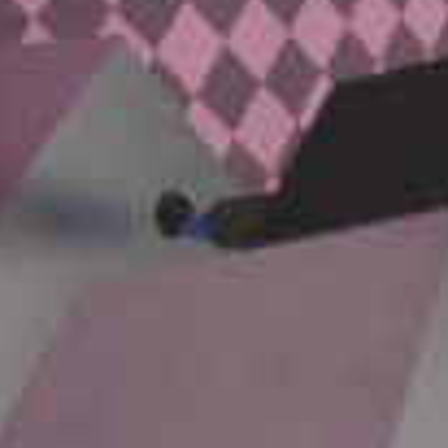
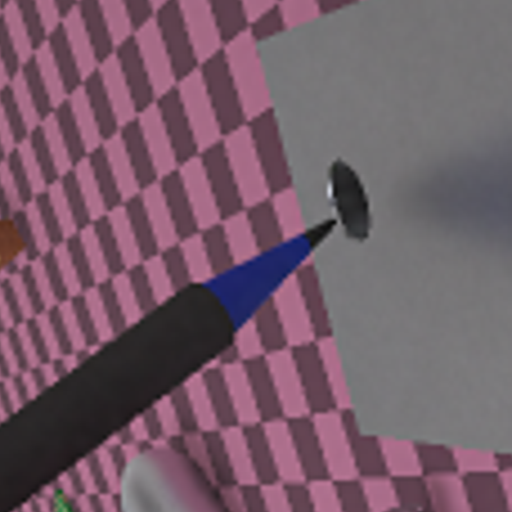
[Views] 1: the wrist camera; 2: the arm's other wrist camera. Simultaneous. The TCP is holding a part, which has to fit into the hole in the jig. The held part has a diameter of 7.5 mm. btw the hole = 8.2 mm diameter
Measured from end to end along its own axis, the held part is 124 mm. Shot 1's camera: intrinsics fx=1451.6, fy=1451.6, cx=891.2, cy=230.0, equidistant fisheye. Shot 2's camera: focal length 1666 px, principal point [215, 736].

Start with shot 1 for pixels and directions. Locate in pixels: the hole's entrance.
[176, 214]
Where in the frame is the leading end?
[177, 229]
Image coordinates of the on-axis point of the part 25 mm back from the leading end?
[252, 221]
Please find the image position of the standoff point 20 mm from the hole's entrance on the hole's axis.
[263, 218]
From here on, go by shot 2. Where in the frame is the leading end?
[334, 221]
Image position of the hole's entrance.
[348, 202]
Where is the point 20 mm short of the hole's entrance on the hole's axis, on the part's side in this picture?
[181, 259]
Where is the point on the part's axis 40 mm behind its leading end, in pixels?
[41, 440]
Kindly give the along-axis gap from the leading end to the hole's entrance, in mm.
3.9 mm
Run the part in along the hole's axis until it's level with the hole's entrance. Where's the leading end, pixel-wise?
[366, 210]
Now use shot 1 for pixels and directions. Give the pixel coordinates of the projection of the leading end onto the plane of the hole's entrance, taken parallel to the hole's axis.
[161, 229]
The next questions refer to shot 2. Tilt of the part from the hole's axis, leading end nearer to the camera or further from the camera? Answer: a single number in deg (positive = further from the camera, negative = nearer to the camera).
6
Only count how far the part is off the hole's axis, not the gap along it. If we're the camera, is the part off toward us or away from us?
toward us
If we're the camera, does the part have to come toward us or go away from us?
away from us
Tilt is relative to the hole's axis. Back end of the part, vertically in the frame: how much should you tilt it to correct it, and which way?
16°, up
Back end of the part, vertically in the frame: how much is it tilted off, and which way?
16°, down
